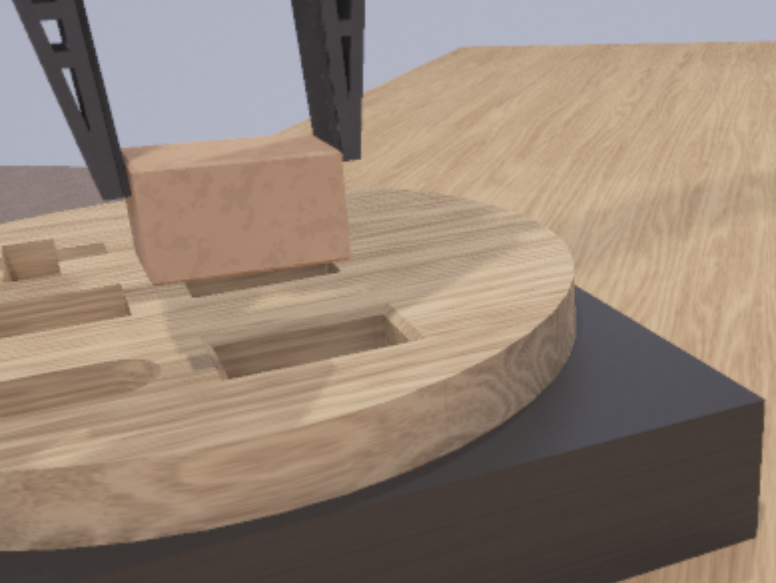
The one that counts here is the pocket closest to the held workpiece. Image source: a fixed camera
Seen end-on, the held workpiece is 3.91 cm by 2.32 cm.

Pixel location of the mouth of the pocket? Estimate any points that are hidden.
x=311, y=338
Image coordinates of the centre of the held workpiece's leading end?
x=243, y=258
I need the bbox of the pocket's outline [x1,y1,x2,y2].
[210, 305, 415, 375]
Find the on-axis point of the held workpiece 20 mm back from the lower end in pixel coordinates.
x=229, y=160
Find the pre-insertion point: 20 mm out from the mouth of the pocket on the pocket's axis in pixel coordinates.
x=297, y=249
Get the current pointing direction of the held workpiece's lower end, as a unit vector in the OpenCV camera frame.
[0.00, 0.89, 0.45]
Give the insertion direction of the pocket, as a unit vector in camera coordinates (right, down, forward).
[0.04, 0.89, 0.46]
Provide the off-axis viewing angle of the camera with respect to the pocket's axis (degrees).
70°
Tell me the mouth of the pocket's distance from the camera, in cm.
23.6 cm
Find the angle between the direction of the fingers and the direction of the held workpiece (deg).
4°
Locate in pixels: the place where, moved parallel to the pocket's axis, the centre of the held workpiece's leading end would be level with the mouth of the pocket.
x=259, y=350
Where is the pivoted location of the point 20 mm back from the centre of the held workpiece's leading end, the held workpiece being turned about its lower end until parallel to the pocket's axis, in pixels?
x=225, y=160
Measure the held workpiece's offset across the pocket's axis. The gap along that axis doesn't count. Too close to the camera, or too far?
Too close.
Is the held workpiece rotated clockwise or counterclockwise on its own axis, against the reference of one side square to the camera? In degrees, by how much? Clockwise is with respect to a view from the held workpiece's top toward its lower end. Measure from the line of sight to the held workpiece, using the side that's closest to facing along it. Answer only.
Counterclockwise, 10°
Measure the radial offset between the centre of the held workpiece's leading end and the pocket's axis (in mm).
12 mm
